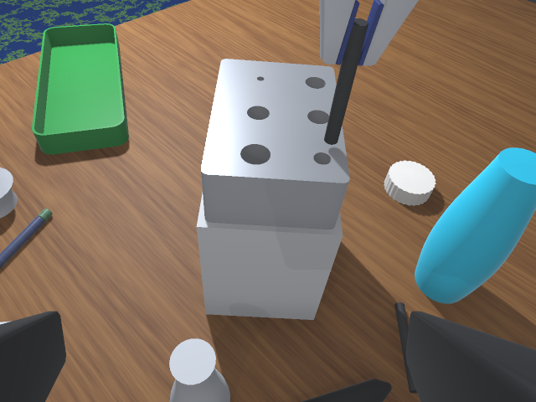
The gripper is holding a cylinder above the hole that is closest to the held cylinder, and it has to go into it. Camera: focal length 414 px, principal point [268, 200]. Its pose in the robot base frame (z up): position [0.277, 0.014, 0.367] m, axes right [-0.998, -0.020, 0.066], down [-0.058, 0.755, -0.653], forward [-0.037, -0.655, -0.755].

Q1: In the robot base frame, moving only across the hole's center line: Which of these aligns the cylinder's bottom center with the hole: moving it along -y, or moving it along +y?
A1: +y
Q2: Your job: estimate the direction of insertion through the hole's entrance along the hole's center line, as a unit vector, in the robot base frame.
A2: [0.00, 0.00, -1.00]
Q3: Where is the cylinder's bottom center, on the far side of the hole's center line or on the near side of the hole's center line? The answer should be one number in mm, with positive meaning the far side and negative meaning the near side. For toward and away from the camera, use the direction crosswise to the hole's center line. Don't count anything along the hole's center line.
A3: 12
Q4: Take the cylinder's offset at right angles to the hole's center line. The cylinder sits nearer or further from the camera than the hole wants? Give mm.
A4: Further, 12 mm.
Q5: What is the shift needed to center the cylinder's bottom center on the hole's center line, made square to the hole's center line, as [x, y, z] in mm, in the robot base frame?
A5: [5.1, 11.5, 0.0]
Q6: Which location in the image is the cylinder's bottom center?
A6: [330, 140]
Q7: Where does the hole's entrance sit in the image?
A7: [322, 158]
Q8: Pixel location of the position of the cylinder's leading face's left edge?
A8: [324, 139]
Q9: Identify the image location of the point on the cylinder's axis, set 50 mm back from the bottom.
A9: [349, 63]
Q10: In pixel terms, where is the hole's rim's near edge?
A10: [320, 164]
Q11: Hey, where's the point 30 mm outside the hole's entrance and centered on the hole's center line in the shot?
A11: [331, 116]
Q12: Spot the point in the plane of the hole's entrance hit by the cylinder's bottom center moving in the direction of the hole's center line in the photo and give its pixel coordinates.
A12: [329, 145]
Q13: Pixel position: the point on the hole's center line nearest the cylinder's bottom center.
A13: [323, 153]
